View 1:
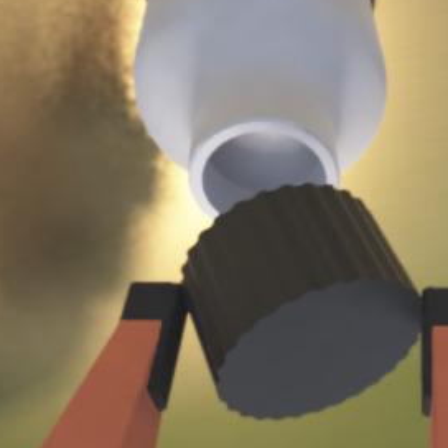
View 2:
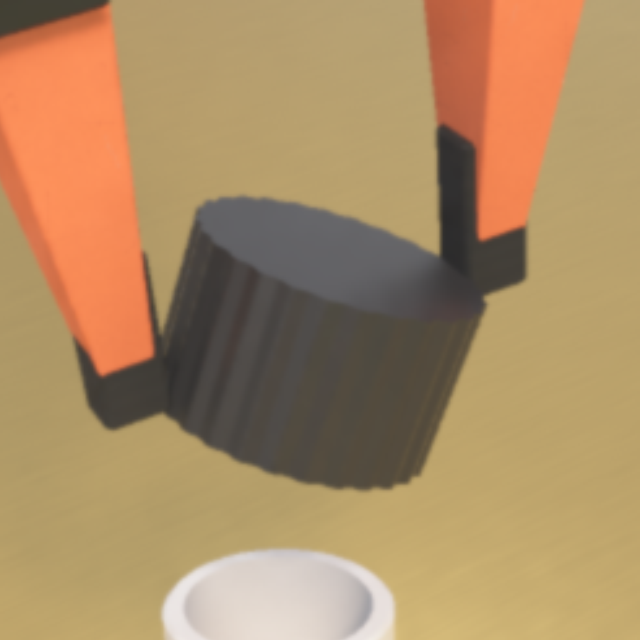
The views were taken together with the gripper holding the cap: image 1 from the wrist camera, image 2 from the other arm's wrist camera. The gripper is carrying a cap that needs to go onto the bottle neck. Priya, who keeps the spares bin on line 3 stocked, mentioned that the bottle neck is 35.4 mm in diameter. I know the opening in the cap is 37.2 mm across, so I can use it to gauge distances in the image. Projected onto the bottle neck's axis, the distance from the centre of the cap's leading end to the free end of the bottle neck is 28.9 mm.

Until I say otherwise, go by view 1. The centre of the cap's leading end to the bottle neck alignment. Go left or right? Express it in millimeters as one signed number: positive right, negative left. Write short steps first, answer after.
Leading end at (281, 260), bottle neck at (265, 183)
Gap along the axis ≈ 28.9 mm
Pushed straight on, it lands at (278, 174)
Its miss has a component of 13.7 px right
Scale that way ≈ 4.33 px/mm
Offset = 13.7 / 4.33 = 3.2 mm
Final answer: -3.2
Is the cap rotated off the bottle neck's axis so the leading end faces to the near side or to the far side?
Near side
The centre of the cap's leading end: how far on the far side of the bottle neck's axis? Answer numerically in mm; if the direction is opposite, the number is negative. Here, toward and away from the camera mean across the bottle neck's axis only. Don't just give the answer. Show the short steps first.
View 1: leading end at (281, 260), bottle neck at (265, 183)
View 2: leading end at (288, 419), bottle neck at (278, 603)
Let g be the gap along the axis, d the offset away from view 1's camera, and s the offset to the right in view 1
s ≈ 3.2 mm
In view 1 it looks 15.7 mm out along the axis: 0.62 g + 0.79 d - 0.01 s = 15.7
In view 2 it looks 26.6 mm out along the axis: 0.86 g - 0.49 d + 0.17 s = 26.6
Solving: g = 28.8 mm, d = -2.7 mm
Final answer: -2.7
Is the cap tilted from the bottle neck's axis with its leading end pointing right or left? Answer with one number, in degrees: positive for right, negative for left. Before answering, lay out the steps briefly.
Leading end at (281, 260)
20 mm back along its center line: (316, 335)
If it were straight, that would be at (284, 335)
The difference has a component of 32.8 px right
At about 5.35 px/mm, that's 32.8 / 5.35 = 6.1 mm
Its back end leans asin(6.1 / 20) = 18° that way, so its leading end points left
Final answer: -18
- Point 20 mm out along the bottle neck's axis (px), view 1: (266, 241)
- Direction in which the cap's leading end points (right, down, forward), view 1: [-0.41, -0.73, 0.54]
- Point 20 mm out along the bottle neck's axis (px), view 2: (275, 486)
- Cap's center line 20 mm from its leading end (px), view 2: (331, 288)
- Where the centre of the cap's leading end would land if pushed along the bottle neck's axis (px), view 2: (291, 591)
